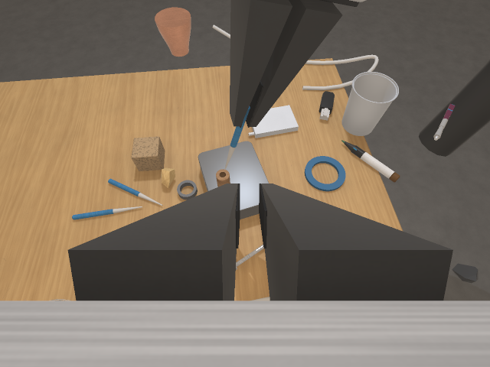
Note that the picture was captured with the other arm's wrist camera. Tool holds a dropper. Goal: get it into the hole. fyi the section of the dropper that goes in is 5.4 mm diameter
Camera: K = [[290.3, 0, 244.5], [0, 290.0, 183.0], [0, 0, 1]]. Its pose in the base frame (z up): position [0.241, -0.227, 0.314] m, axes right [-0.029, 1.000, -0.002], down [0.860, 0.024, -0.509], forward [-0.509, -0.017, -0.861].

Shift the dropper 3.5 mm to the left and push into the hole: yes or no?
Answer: No. Tilt the dropper's top 16° to the left and 4° toward the viewer, pivoting on its tip. Then make that move, and push it straight in.

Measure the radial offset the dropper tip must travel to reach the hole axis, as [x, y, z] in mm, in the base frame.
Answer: [0.8, -3.4, 0.0]

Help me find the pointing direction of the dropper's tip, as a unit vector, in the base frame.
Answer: [0.11, -0.26, -0.96]

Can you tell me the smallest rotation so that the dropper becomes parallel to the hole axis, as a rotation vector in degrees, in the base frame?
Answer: [15, 6, 0]

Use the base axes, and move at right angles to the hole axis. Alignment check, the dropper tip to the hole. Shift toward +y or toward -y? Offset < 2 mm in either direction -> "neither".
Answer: -y
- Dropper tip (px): (225, 168)
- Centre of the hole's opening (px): (222, 174)
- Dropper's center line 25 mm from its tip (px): (231, 151)
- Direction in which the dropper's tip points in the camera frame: [-0.26, 0.57, 0.78]
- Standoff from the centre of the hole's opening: 10.6 mm
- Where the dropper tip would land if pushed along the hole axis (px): (226, 174)
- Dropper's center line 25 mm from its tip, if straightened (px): (223, 153)
